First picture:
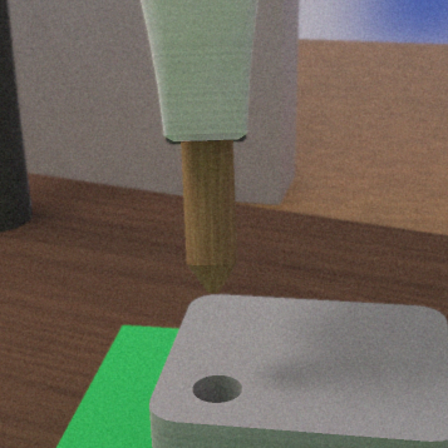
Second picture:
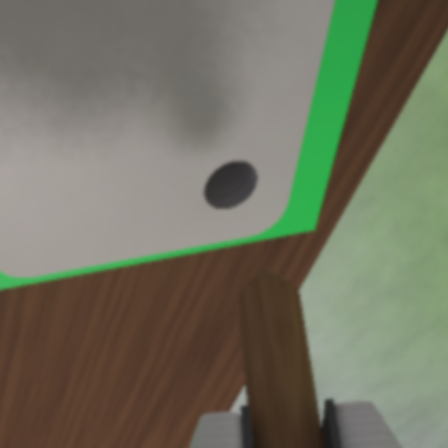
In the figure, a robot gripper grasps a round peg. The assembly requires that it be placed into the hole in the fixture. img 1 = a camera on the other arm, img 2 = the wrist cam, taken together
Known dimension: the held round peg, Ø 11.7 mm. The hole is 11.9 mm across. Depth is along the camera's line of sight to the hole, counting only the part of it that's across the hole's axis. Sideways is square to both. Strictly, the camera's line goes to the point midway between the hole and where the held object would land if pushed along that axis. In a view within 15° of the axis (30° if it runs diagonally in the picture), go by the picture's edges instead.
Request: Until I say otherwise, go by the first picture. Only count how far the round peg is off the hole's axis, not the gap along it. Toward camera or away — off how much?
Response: 3.5 mm away from the camera.
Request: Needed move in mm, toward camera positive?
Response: 3.5 mm
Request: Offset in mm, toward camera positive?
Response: -3.5 mm
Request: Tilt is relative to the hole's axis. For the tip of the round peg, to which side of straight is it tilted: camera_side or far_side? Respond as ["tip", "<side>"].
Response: ["tip", "camera_side"]
